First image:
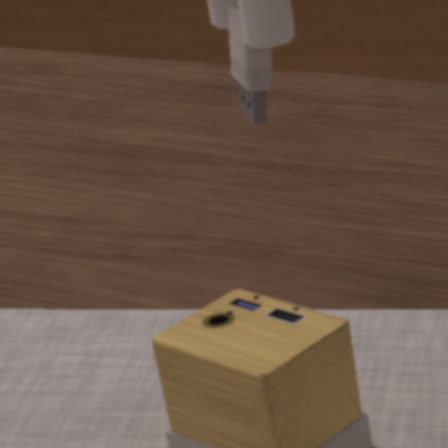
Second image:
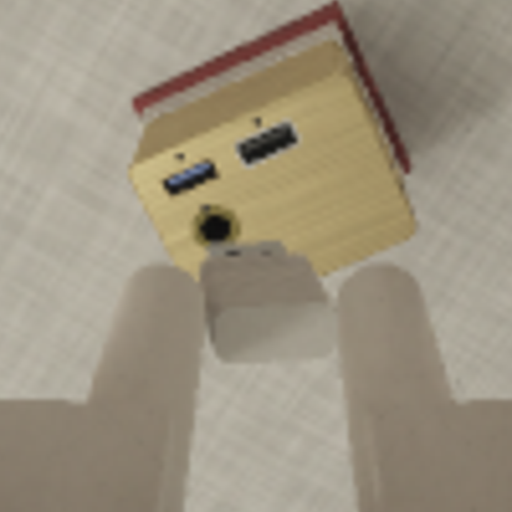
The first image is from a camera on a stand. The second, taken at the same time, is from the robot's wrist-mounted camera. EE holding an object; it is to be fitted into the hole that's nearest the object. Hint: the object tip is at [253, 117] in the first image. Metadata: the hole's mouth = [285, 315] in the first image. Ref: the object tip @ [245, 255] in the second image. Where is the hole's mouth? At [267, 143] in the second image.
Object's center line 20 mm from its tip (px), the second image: [261, 297]
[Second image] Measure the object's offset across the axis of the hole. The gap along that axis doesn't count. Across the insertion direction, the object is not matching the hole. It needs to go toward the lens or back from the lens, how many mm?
Back from the lens, 1 mm.
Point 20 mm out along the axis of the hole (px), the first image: [276, 262]
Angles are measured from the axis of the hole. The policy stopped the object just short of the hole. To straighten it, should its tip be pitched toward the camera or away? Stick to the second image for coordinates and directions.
Its tip should be pitched toward the camera.
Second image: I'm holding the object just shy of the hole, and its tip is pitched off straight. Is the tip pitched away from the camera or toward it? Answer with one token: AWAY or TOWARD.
AWAY
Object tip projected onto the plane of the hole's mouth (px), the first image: [285, 311]
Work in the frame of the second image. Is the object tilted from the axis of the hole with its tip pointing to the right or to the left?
Left
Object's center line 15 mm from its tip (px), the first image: [251, 72]
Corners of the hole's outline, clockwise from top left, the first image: [266, 315], [276, 308], [304, 316], [294, 323]
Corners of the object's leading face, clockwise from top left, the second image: [208, 243], [281, 240], [282, 266], [208, 270]
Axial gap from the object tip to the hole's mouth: 69 mm
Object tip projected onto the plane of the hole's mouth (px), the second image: [251, 138]
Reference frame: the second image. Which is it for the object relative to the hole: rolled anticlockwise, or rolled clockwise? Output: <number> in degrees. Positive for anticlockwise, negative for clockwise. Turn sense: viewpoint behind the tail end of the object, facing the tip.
-25
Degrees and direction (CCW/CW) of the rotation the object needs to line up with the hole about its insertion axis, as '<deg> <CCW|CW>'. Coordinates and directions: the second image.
25 CCW
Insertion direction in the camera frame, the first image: [0.11, 0.88, 0.46]
